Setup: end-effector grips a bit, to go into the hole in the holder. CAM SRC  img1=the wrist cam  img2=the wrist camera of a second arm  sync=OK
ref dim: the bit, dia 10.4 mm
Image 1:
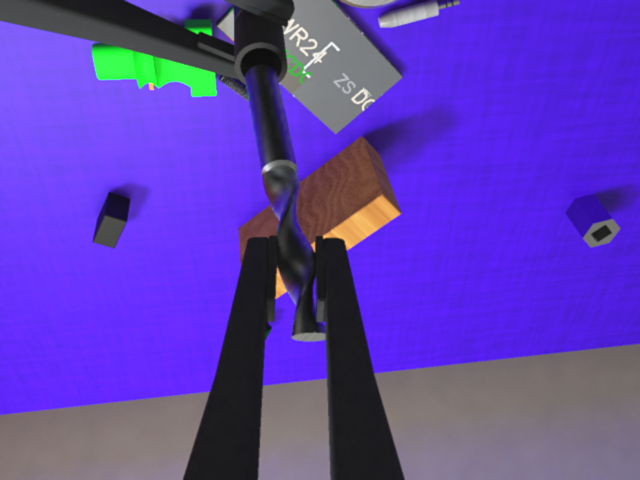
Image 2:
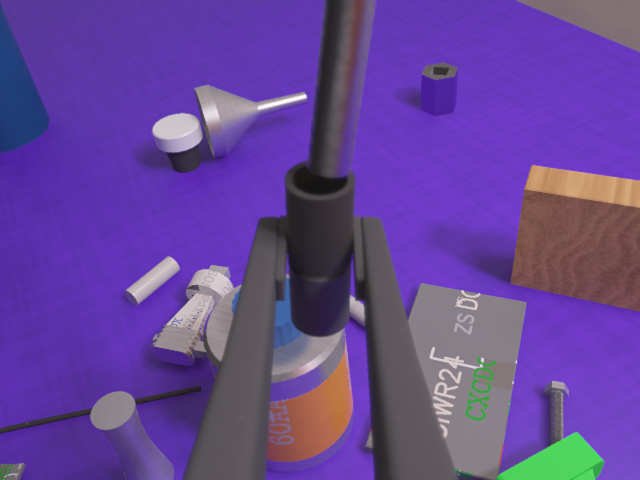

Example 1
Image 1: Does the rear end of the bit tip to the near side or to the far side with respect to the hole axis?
far side
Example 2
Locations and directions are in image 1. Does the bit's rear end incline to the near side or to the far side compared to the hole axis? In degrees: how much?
far side, 10 deg
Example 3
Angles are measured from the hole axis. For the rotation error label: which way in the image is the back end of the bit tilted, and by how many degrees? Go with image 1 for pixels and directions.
Right, 5°
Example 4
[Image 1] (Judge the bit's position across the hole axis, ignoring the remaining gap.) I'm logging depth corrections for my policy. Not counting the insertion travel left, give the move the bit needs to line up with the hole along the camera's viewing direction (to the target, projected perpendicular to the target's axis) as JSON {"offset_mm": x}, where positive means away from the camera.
{"offset_mm": -2.1}
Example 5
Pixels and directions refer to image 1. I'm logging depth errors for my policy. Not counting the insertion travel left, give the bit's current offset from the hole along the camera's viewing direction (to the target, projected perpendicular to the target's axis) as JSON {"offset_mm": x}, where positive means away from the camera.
{"offset_mm": 2.1}
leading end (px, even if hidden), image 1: (260, 75)
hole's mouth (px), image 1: (261, 66)
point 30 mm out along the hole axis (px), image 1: (265, 123)
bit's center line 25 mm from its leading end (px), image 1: (271, 132)
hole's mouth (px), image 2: (319, 178)
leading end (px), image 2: (328, 171)
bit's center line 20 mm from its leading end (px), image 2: (339, 88)
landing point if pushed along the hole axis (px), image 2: (328, 177)
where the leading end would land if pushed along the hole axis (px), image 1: (260, 72)
